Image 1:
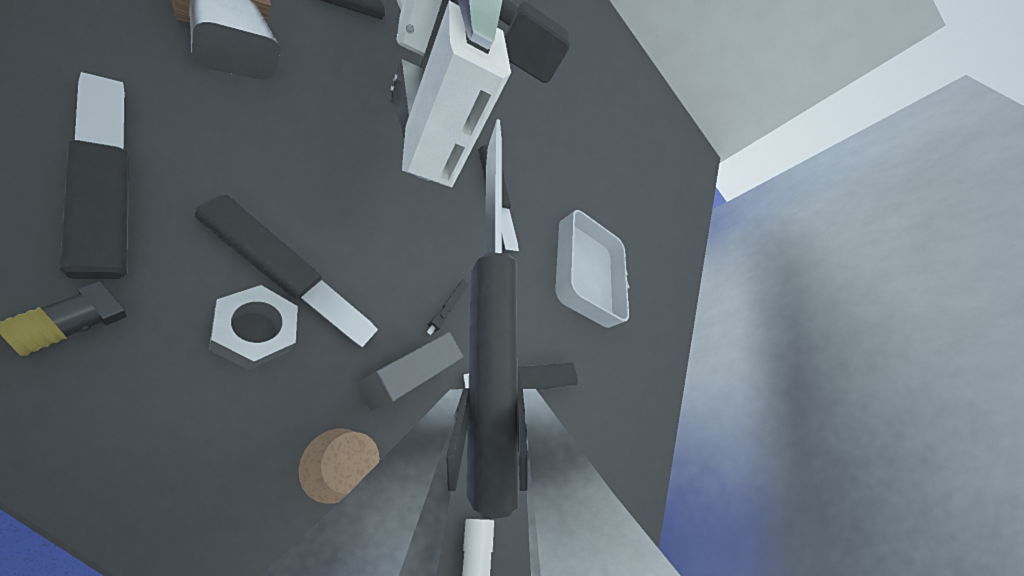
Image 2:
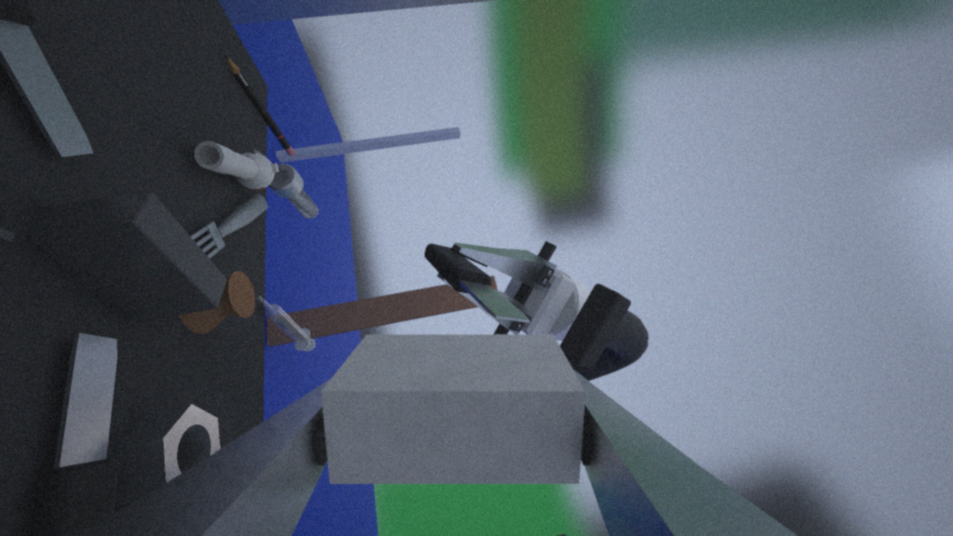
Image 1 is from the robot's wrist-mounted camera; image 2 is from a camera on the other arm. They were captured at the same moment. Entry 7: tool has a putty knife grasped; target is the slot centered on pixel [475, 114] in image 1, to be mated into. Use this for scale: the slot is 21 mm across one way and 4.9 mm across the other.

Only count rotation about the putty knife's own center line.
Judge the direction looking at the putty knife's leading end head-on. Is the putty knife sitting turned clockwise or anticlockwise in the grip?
Anticlockwise
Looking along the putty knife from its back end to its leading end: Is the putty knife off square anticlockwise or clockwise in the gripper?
Clockwise
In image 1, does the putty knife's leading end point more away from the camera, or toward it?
Away
